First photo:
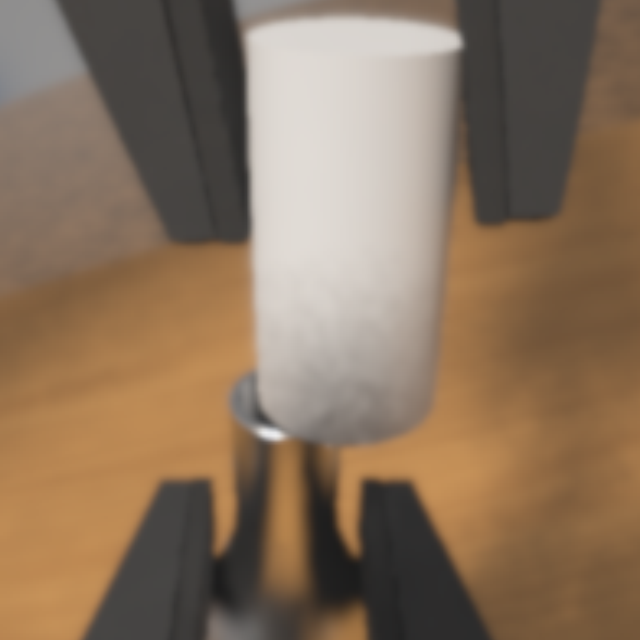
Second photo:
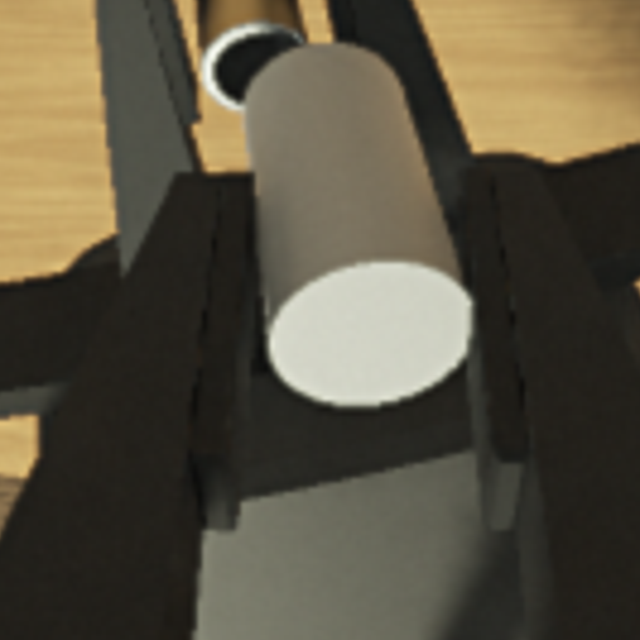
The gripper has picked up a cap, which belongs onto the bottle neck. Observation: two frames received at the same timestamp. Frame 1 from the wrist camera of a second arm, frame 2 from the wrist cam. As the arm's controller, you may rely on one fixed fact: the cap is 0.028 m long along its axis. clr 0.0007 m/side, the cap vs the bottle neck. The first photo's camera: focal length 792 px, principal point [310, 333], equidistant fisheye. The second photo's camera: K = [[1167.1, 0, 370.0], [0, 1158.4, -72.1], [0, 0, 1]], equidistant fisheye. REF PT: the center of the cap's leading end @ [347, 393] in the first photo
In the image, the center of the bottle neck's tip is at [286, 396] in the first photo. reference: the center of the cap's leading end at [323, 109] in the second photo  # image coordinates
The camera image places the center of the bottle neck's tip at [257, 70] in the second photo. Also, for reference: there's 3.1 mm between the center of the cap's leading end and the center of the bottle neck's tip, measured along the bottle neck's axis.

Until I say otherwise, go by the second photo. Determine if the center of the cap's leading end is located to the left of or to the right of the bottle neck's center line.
right

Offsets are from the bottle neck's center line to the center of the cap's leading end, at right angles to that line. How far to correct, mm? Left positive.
4.9 mm

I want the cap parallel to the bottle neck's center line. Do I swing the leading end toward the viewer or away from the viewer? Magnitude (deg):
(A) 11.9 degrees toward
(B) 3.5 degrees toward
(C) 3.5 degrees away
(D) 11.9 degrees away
B

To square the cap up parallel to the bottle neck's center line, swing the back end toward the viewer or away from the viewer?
away

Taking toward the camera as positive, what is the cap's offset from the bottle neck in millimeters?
-3.3 mm

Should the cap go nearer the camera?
Yes
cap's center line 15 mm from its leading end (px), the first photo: [352, 219]
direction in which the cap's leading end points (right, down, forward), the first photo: [0.00, 0.85, 0.52]
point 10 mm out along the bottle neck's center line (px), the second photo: [270, 141]
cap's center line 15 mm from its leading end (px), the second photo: [346, 217]
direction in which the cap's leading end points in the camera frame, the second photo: [-0.15, -0.43, 0.89]
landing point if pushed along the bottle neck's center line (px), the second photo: [317, 88]
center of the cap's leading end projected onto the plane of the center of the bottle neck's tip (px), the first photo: [345, 422]
